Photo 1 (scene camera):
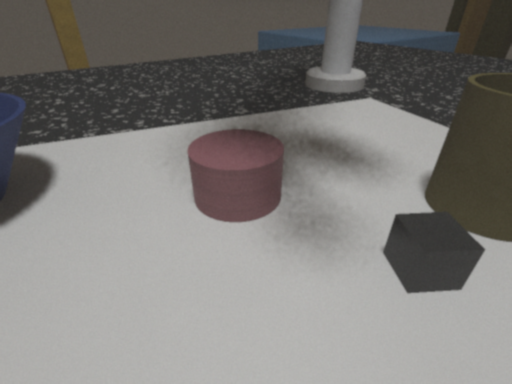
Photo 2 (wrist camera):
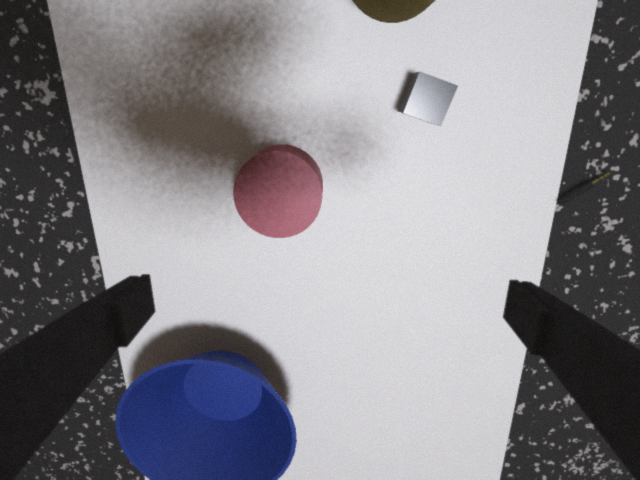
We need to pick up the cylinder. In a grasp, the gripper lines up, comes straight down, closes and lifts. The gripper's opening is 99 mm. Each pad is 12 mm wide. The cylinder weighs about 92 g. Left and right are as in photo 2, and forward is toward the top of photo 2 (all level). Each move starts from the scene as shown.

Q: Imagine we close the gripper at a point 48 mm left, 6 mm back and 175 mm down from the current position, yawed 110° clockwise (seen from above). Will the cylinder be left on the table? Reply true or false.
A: false

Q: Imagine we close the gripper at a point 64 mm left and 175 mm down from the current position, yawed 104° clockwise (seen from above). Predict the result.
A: It slips out as the fingers close.

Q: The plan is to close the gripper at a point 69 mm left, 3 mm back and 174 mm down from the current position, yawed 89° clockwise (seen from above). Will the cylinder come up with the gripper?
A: No

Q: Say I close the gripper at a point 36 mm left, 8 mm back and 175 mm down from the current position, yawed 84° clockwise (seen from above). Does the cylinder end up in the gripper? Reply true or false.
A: true

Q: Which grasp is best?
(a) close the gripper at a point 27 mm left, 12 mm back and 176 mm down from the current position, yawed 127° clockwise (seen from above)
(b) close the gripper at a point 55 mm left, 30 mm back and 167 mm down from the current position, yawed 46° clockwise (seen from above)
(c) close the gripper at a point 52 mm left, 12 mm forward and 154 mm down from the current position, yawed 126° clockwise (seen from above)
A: (a)

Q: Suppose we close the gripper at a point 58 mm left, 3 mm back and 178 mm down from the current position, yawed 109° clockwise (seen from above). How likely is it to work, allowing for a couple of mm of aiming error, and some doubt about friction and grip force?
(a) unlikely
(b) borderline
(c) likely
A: b

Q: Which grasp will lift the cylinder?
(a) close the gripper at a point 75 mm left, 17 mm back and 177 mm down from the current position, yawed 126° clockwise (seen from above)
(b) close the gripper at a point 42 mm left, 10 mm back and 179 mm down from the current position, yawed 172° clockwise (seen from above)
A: (b)

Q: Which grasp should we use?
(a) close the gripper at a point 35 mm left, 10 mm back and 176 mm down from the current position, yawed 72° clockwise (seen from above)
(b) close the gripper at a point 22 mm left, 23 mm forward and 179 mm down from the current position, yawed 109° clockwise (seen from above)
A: (a)

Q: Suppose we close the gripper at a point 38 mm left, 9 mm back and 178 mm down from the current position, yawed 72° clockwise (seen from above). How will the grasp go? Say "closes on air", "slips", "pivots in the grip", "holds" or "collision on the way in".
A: holds
